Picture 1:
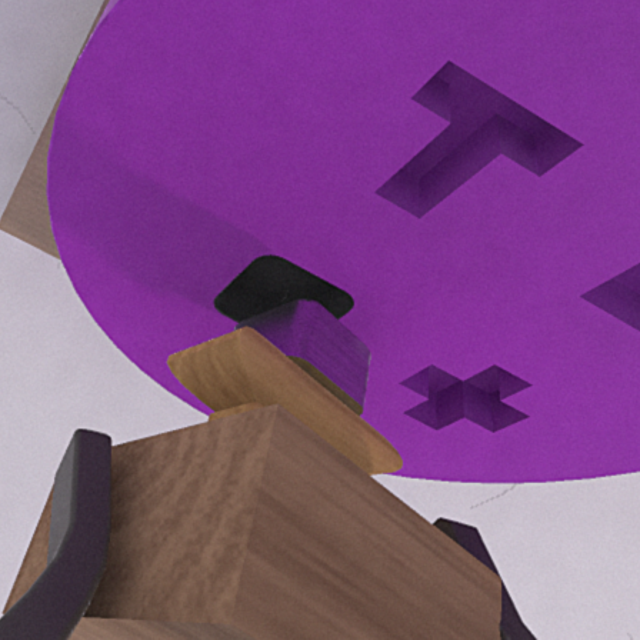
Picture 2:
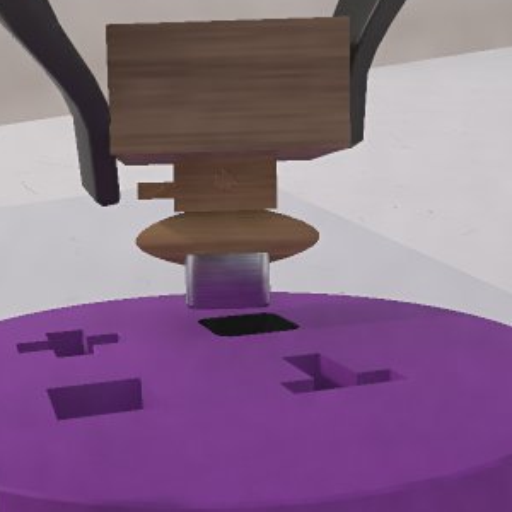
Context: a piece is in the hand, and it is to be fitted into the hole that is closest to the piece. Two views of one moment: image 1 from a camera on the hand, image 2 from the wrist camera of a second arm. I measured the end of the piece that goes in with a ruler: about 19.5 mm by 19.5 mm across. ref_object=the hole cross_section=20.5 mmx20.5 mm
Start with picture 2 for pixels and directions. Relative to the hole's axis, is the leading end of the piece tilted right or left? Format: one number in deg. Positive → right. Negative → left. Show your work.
Leading end at (226, 303)
50 mm back along its center line: (222, 92)
If it were straight, that would be at (219, 90)
The difference has a component of 1.9 px right
At about 4.33 px/mm, that's 1.9 / 4.33 = 0.4 mm
Its tail end leans asin(0.4 / 50) = 0° that way
Answer: 0
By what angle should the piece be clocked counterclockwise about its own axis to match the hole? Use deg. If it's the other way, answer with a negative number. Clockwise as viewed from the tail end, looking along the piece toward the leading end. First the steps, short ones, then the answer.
Across its leading end, its midline runs from (188, 304) to (265, 302)
Matched to the hole, that would run from (189, 306) to (262, 301)
So it's rolled about 15° clockwise
Answer: 15
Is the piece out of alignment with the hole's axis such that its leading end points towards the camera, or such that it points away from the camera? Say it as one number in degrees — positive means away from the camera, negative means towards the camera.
-4
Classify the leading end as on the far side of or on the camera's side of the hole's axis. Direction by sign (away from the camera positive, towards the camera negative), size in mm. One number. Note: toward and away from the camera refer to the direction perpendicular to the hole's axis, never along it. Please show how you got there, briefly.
Picture 2: leading end at (226, 303), hole at (247, 323)
Picture 1: leading end at (301, 338), hole at (281, 303)
Let g be the gap along the axis, d the offset away from picture 2's camera, and s the offset to the right in picture 2
s ≈ -4.9 mm
In picture 2 it looks 5.0 mm out along the axis: 0.97 g + 0.23 d = 5.0
In picture 1 it looks 4.6 mm across the axis (right is positive): -0.75 d - 0.67 s = 4.6
Solving: g = 5.6 mm, d = -1.8 mm
Answer: -1.8
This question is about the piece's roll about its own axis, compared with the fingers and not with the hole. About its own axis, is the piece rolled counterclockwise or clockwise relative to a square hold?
Clockwise
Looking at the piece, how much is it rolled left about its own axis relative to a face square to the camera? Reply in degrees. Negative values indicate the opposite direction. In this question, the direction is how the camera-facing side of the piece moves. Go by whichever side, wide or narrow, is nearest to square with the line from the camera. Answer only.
-3
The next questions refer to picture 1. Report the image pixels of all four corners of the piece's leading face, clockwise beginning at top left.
(231, 324), (309, 294), (375, 352), (295, 375)
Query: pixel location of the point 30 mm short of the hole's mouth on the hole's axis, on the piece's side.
(260, 441)
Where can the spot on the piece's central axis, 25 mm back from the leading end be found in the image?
(276, 458)
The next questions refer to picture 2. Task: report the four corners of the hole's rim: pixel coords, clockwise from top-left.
(195, 319), (270, 311), (303, 328), (220, 337)
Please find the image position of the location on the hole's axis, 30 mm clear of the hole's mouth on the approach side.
(244, 200)
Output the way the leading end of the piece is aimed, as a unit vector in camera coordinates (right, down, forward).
[0.03, 0.99, 0.11]
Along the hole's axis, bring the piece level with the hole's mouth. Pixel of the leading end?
(227, 326)
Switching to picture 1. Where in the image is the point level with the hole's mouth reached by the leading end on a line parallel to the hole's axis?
(304, 315)
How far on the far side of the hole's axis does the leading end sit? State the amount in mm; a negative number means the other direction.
2.5
